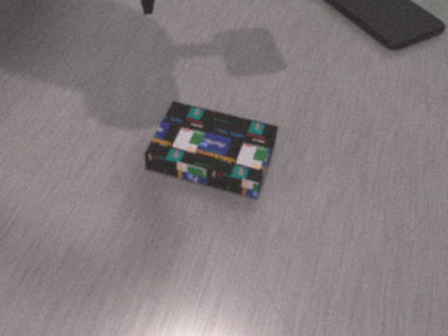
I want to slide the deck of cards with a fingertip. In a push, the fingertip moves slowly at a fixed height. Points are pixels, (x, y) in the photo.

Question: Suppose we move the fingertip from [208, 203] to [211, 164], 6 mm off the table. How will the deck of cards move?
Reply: It slides along with almost no turn.
